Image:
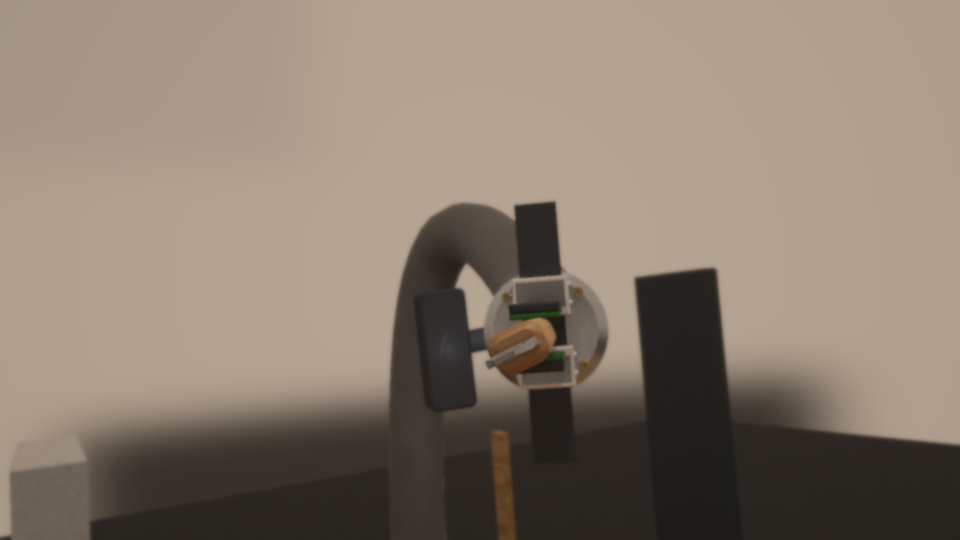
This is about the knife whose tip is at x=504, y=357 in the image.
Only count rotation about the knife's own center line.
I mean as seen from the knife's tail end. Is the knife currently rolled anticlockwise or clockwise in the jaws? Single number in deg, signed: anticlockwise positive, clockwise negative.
-22
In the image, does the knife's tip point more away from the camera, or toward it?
toward
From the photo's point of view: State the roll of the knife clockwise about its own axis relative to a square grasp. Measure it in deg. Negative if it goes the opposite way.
-22
